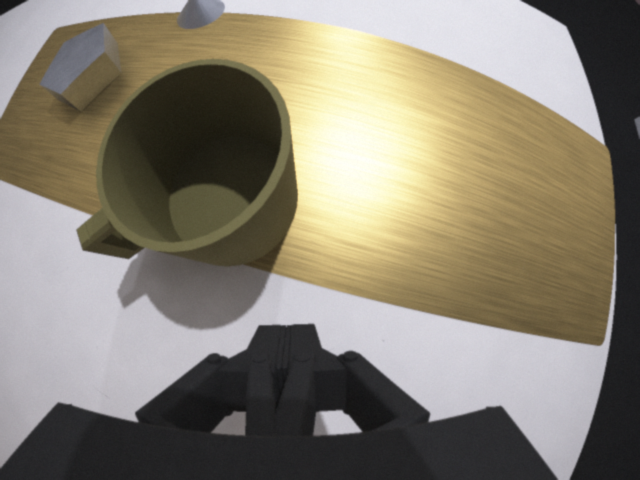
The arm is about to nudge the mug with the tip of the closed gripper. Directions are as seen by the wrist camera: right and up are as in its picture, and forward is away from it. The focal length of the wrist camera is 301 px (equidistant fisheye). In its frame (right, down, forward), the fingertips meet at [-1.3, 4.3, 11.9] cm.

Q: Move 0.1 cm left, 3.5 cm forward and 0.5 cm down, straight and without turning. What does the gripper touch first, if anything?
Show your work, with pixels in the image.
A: Path of the gripper's tip: [287, 343] to [292, 330]
Height above the table: 5.4 cm to 1.8 cm
Nothing is in the way.
Answer: Nothing

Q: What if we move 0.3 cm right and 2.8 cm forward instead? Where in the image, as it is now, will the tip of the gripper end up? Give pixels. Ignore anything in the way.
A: [298, 325]

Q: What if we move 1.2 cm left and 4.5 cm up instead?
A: [257, 234]

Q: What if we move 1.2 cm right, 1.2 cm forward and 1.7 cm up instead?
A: [317, 298]

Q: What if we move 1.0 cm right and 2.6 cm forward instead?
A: [312, 326]
